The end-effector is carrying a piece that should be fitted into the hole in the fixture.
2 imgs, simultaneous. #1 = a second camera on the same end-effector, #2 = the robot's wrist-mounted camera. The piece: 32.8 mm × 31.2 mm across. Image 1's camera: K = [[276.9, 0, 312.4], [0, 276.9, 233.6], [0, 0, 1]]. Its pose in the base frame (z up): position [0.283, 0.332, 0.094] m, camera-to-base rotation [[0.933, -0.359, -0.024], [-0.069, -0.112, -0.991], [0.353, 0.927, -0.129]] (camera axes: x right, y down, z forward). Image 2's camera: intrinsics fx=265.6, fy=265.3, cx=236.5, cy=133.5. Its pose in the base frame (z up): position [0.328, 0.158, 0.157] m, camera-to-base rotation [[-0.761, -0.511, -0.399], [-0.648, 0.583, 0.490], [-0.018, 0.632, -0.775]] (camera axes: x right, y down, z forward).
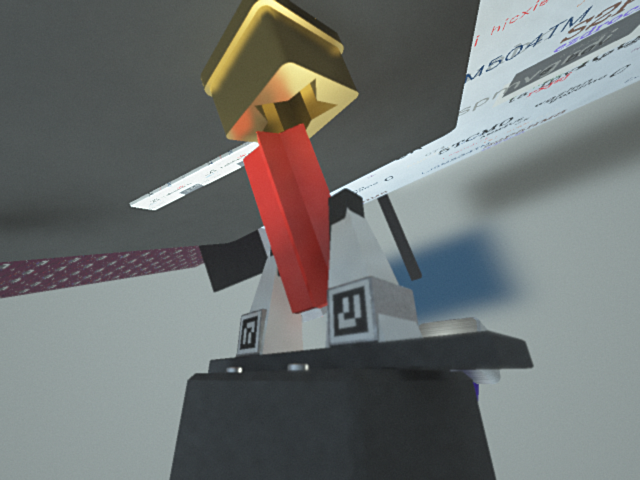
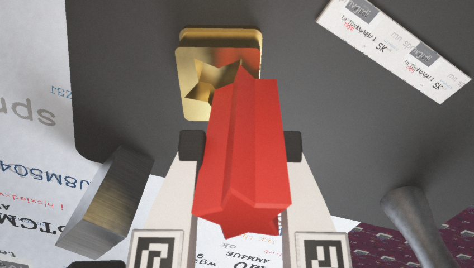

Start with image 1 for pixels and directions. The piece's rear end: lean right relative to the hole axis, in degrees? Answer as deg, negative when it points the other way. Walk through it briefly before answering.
Tip at (276,144)
50 mm back along its center line: (312,245)
If it were straight, that would be at (315,245)
The difference has a component of 2.0 px left
At about 2.31 px/mm, that's 2.0 / 2.31 = 0.9 mm
Its rear end leans asin(0.9 / 50) = 1° that way, so its tip points right
So: -1
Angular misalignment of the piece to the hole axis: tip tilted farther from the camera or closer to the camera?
Farther
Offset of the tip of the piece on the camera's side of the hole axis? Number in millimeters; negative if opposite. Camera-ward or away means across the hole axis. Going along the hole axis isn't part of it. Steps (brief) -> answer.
Image 1: tip at (276,144), hole at (293,115)
Image 2: tip at (247,92), hole at (219,88)
Let g be the gap along the axis, d the offset away from image 1's camera, and s the offset to the right in image 1
s ≈ -11.7 mm
In image 1 it looks 8.3 mm out along the axis: 0.86 g + 0.5 d + 0.03 s = 8.3
In image 2 it looks -0.2 mm out along the axis: 0.5 g - 0.75 d - 0.43 s = -0.2
Solving: g = 4.3 mm, d = 9.9 mm
So: -9.9
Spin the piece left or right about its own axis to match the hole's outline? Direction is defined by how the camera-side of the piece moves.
Left
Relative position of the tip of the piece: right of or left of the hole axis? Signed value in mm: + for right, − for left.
-11.7
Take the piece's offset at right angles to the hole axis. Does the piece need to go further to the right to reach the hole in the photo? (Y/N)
Y
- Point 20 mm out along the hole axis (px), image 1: (310,157)
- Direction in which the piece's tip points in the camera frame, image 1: [-0.33, -0.92, 0.19]
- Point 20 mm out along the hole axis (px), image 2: (216,108)
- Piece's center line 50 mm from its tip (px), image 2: (244,163)
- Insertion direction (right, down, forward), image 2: [0.02, -0.63, 0.77]
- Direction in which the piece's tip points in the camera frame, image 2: [0.05, -0.68, 0.73]
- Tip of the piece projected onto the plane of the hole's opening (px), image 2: (247,88)
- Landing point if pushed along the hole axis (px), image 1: (273,136)
